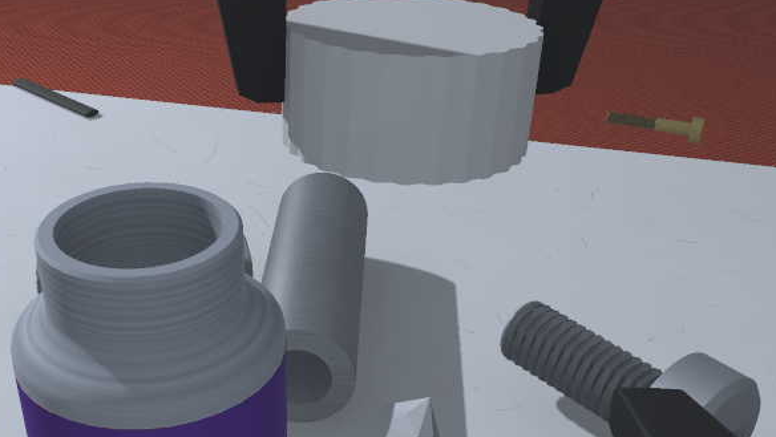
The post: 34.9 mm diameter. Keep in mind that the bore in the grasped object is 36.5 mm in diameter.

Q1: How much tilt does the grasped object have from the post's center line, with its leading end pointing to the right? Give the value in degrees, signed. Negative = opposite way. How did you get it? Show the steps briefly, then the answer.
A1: Leading end at [402, 139]
10 mm back along its center line: [407, 80]
If it were straight, that would be at [406, 81]
The difference has a component of 1.3 px to the right
At about 6.17 px/mm, that's 1.3 / 6.17 = 0.2 mm
Its top leans asin(0.2 / 10) = 1° that way, so its leading end points to the left
=> -1

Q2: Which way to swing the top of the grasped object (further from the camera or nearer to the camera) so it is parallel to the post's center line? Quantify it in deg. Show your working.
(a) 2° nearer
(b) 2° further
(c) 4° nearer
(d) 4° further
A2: If it were straight, the grasped object would be seen about 67° from end-on
It's seen about 71° from end-on
Its top leans 71 - 67 = 4° further from the camera, so its leading end points nearer to the camera
=> c

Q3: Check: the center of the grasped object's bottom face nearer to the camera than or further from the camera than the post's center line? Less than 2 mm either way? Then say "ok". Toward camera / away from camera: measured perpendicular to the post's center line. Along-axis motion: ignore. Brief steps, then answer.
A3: Leading end at [402, 139], post at [139, 225]
Gap along the axis ≈ 12.5 mm
Pushed straight on, it lands at [398, 206]
Its miss has a component of 15.3 px further from the camera
Scale that way ≈ 2.72 px/mm
Offset = 15.3 / 2.72 = 5.6 mm
=> further
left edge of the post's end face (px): [39, 227]
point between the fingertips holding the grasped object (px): [405, 94]
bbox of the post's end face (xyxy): [38, 182, 238, 276]
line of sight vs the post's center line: 62°
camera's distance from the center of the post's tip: 16.9 cm
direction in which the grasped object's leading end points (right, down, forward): [-0.02, 0.86, 0.51]
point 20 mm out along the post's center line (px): [127, 112]
